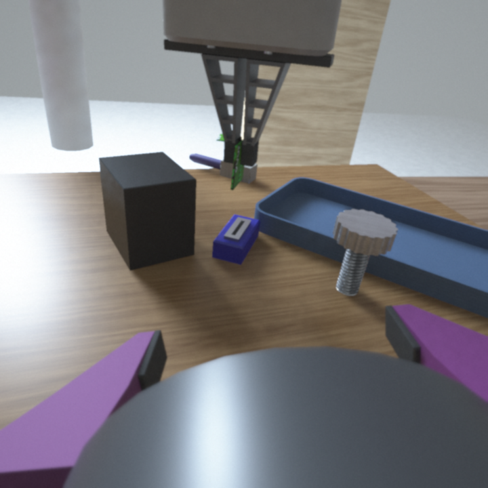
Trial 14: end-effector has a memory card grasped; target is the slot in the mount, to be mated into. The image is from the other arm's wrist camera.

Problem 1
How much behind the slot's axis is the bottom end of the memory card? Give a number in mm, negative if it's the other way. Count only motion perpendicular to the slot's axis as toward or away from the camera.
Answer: +1
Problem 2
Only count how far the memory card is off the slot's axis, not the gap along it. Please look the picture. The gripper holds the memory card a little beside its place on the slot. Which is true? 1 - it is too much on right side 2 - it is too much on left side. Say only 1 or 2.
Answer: 2
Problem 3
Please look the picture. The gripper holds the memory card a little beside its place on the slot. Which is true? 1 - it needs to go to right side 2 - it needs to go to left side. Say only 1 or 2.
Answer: 1
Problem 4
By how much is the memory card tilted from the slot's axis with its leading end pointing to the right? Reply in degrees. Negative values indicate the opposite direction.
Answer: -2
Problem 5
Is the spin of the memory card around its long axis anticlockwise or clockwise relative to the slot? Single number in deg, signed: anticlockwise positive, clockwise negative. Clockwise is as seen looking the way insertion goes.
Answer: +1
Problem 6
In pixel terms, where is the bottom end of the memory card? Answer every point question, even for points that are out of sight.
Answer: [236, 184]
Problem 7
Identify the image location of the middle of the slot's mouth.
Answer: [238, 227]
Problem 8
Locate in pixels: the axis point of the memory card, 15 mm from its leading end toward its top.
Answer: [239, 164]
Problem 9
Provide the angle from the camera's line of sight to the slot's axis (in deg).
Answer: 61°
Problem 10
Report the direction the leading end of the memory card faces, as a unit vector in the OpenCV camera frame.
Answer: [-0.12, 0.84, 0.53]
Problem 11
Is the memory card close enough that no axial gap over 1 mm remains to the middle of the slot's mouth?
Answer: no
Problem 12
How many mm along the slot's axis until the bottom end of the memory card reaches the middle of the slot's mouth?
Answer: 35 mm
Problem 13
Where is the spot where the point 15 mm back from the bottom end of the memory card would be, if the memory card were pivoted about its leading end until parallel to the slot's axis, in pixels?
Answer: [238, 164]
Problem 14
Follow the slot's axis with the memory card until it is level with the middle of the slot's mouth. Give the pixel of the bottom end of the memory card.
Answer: [232, 226]
